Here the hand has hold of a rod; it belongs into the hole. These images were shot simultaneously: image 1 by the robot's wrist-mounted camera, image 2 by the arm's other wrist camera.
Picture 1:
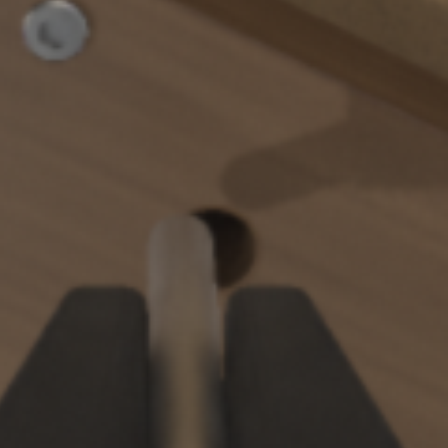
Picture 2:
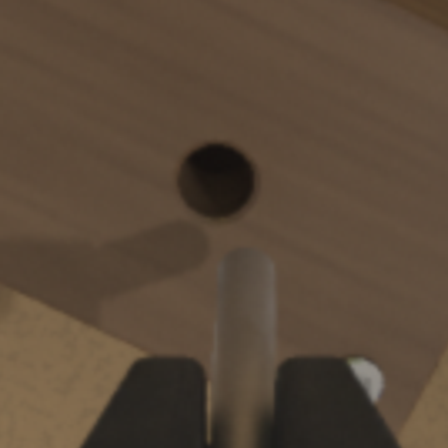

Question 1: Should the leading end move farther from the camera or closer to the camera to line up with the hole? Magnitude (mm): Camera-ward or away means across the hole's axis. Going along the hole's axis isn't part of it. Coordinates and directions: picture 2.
closer, 4 mm
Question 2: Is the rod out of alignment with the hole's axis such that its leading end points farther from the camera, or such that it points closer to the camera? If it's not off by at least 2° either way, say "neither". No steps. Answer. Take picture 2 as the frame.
closer
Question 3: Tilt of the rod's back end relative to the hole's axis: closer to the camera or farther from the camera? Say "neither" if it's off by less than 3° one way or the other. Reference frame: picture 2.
farther
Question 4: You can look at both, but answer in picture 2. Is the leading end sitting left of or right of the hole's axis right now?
right
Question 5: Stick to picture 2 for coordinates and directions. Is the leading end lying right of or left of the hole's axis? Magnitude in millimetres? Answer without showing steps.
right, 2 mm
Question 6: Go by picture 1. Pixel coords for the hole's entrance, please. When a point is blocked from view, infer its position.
[213, 251]
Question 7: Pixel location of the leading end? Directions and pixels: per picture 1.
[180, 245]
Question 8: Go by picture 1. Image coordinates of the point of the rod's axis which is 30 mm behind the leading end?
[184, 384]
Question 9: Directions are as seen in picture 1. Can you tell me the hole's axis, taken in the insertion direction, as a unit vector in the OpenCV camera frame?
[0.00, -0.23, 0.97]
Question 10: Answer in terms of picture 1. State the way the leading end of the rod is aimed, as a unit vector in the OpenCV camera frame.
[-0.01, -0.17, 0.99]
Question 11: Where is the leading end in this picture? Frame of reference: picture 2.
[246, 273]
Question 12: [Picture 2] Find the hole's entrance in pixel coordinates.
[216, 182]
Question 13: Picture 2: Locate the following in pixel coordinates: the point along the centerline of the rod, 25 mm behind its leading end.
[243, 414]
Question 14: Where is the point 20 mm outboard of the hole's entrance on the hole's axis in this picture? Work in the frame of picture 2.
[213, 258]
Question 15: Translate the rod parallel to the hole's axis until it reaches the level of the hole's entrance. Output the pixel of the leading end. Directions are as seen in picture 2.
[246, 232]
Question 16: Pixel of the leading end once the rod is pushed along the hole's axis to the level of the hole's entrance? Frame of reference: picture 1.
[180, 196]
